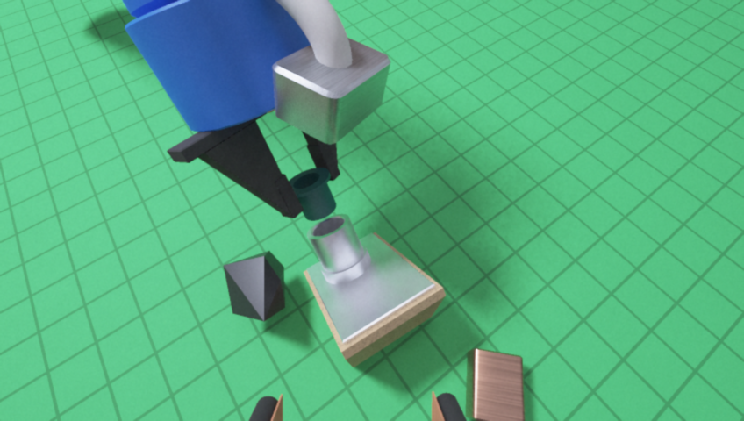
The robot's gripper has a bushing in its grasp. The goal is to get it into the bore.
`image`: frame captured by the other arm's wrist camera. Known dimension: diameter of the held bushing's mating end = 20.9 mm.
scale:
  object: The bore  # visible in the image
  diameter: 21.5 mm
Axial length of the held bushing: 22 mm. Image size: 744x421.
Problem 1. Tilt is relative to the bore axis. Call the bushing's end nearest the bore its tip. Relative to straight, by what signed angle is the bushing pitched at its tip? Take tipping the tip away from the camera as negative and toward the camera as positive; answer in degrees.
-11°
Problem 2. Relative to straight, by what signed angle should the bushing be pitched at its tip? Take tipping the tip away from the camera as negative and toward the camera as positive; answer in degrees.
+11°
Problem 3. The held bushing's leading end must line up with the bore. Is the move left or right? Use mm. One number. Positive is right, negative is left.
-0.2
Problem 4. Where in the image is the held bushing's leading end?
[320, 209]
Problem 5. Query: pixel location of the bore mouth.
[328, 225]
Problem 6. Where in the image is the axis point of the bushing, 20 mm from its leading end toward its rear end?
[307, 183]
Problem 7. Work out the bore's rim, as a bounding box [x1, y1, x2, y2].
[312, 216, 343, 235]
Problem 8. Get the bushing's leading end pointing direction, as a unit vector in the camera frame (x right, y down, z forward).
[0.29, 0.78, 0.56]
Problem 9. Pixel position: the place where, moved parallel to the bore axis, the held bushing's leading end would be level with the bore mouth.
[328, 225]
